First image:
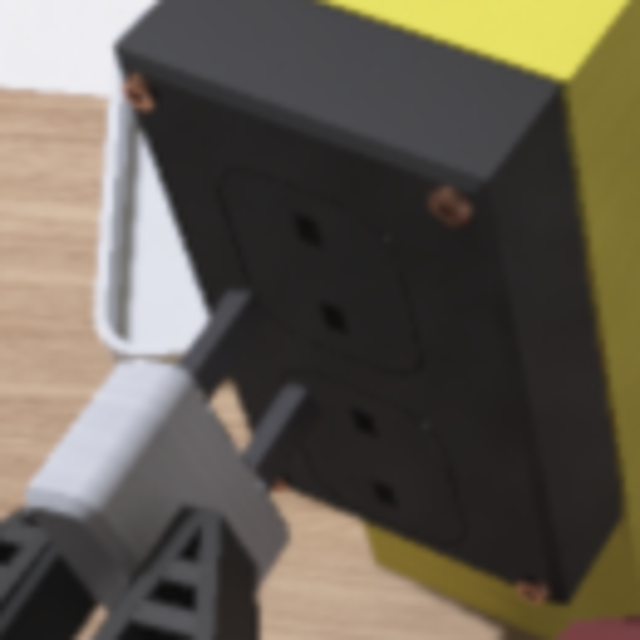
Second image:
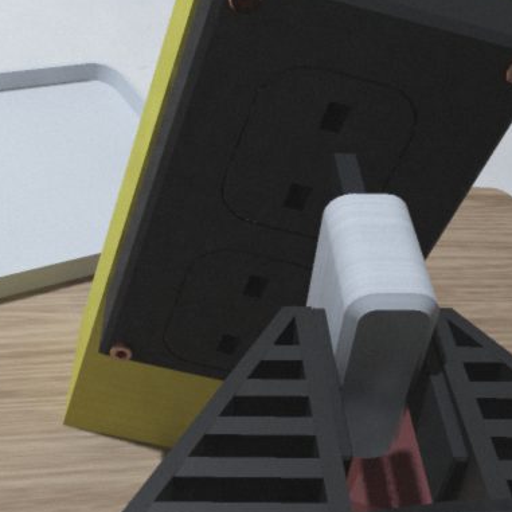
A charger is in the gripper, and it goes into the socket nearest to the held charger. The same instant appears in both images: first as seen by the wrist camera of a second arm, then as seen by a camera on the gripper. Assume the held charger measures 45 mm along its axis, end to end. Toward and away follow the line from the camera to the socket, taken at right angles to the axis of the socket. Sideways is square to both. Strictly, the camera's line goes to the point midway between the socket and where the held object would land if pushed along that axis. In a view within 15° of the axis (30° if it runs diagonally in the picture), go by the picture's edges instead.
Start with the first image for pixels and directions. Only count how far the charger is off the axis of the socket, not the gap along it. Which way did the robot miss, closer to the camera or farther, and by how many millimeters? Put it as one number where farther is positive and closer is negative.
-1.5 mm

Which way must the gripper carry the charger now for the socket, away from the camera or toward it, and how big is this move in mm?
Away from the camera, 1.5 mm.

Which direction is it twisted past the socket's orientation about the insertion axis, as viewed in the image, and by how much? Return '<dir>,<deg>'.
counterclockwise,13

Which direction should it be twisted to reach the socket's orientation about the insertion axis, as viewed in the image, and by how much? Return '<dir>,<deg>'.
clockwise,13
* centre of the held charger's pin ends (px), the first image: (278, 351)
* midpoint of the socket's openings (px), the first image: (321, 275)
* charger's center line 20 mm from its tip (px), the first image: (208, 453)
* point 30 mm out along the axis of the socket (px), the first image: (208, 416)
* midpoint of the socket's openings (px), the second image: (315, 158)
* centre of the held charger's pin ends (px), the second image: (333, 208)
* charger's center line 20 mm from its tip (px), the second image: (349, 280)
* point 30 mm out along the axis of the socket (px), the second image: (326, 254)
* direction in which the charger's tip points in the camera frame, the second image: [0.00, -0.66, 0.75]
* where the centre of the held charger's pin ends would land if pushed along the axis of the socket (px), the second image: (327, 161)
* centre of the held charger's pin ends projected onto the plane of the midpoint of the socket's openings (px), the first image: (334, 280)

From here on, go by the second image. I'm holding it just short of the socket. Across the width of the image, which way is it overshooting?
To the right.
